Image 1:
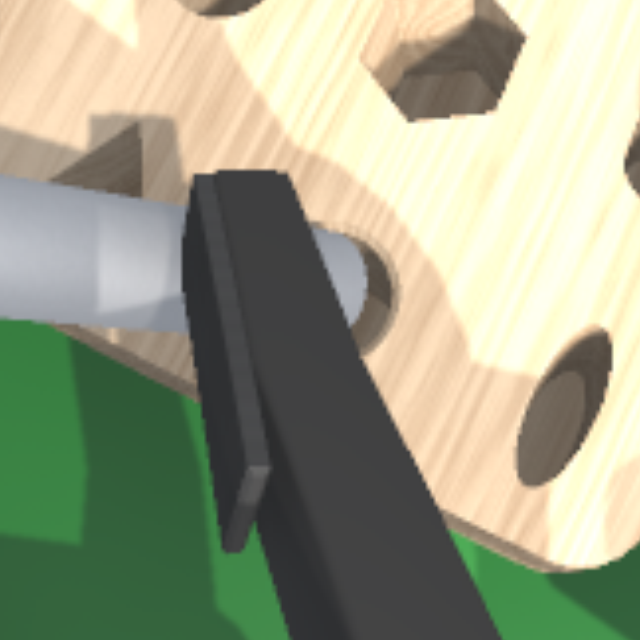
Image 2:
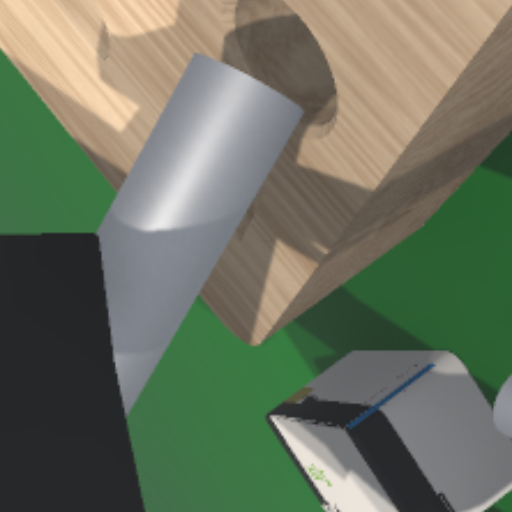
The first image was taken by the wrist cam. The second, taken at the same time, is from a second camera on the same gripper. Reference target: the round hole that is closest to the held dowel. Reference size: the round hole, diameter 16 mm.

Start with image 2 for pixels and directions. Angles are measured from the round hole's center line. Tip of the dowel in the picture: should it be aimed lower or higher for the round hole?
lower
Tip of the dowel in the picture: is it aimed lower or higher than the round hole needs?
higher
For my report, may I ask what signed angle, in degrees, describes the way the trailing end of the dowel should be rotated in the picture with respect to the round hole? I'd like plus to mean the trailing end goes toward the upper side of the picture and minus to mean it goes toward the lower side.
+28°
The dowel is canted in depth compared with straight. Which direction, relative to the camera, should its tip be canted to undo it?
Away from the camera
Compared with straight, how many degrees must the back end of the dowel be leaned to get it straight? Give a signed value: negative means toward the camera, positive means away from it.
-20°
